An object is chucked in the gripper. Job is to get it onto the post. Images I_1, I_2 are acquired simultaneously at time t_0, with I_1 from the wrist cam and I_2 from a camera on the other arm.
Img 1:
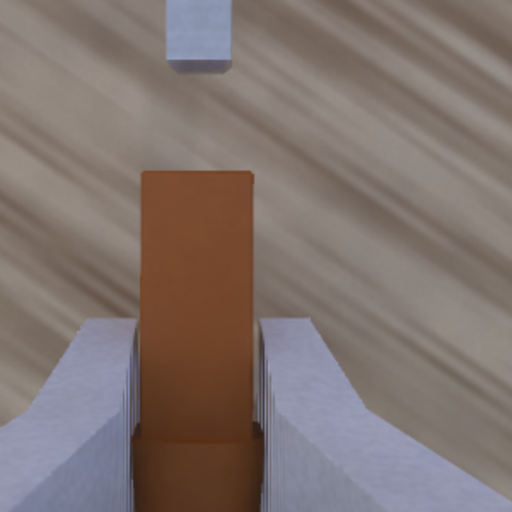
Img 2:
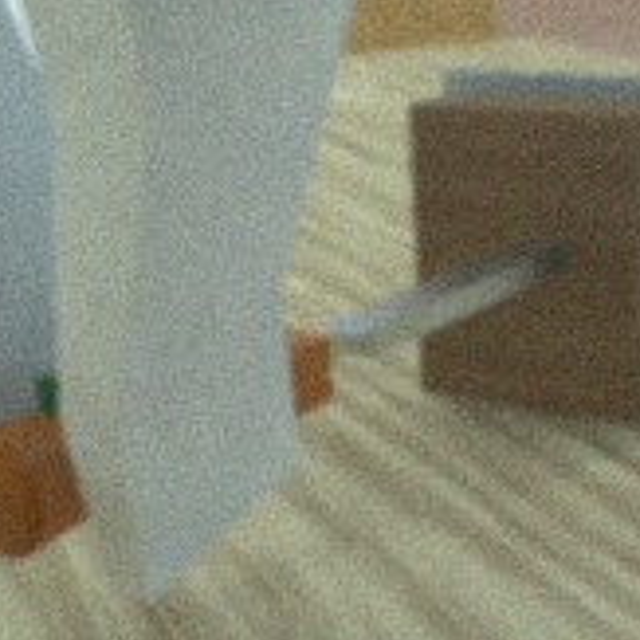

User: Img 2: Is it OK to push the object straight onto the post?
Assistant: Yes. It's lined up and straight, so guide it straight on.

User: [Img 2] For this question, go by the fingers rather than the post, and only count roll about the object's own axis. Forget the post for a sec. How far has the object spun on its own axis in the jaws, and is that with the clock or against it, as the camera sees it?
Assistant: 3.5 degrees against the clock

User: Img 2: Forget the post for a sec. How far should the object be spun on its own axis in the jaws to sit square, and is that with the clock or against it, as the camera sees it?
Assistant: 3.5 degrees with the clock

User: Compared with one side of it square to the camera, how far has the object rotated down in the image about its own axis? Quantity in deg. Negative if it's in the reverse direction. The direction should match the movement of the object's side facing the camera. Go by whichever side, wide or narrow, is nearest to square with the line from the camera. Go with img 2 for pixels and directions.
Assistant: +25.8

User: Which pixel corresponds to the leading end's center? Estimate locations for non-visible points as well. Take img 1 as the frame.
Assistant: [199, 173]

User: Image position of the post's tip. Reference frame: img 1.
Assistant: [199, 72]

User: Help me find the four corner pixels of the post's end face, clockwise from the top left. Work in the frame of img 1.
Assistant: [176, 70], [222, 70], [222, 74], [177, 74]

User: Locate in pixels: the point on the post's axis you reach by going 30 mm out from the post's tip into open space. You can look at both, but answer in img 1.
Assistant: [198, 404]

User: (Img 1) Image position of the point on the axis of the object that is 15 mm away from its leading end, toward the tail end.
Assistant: [198, 340]

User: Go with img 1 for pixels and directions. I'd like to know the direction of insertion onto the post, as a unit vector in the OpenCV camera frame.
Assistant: [0.00, -1.00, -0.01]

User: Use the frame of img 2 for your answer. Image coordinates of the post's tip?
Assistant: [346, 341]

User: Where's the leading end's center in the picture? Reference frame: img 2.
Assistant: [296, 362]

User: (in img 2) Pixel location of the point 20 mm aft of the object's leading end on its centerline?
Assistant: [172, 416]

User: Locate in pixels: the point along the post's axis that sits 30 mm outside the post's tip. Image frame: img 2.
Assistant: [166, 420]

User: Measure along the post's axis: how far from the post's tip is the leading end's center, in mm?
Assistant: 9 mm

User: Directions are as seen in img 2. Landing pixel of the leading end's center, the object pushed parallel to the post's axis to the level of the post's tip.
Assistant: [346, 340]

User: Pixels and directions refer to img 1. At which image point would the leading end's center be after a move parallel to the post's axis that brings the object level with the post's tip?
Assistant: [199, 72]
